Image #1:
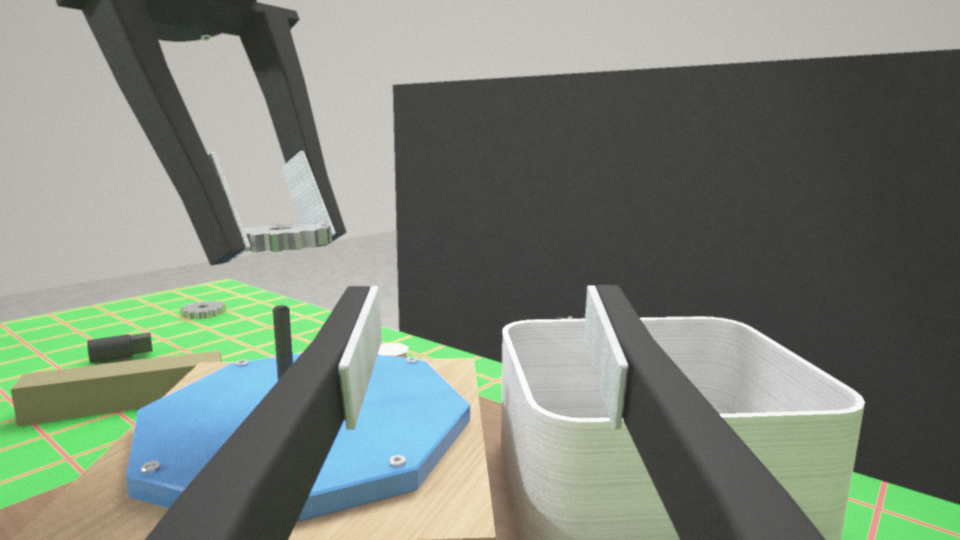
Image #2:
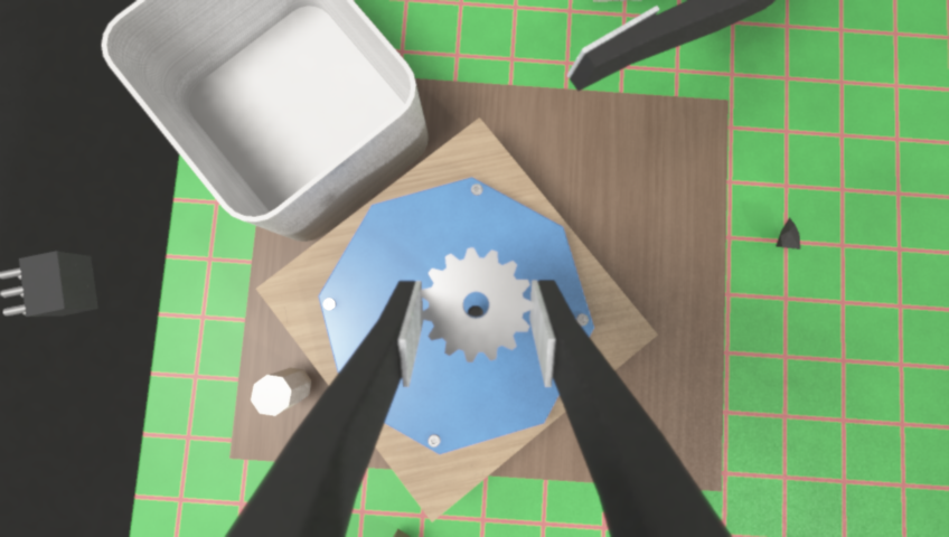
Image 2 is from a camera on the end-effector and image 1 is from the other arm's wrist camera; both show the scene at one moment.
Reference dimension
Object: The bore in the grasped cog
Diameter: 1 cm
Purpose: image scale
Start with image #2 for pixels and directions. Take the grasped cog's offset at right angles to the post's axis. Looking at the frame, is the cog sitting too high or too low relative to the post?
Too high
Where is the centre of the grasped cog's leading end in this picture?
(476, 304)
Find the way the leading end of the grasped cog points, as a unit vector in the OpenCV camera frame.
[0.01, 0.03, 1.00]
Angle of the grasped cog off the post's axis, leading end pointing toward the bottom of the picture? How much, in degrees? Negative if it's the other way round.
-3
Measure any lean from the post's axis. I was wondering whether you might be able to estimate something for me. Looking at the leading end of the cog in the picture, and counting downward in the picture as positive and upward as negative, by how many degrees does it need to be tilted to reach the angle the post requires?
+3°
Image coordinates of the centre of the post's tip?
(475, 313)
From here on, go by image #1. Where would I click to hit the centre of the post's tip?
(280, 306)
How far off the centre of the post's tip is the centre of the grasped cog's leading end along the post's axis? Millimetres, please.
28.7 mm
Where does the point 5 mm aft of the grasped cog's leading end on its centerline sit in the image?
(280, 233)
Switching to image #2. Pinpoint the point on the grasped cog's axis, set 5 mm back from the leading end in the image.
(476, 304)
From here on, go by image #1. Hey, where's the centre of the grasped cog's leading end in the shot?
(282, 244)
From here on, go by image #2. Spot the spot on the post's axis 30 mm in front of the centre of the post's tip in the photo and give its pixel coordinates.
(476, 314)
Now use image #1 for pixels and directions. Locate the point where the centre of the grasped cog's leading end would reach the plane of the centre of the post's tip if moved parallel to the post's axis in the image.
(286, 307)
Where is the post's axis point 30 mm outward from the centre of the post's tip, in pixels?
(275, 240)
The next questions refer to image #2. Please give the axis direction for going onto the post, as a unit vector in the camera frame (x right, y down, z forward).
[-0.01, 0.09, 1.00]
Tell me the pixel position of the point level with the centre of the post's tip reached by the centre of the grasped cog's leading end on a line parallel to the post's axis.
(475, 304)
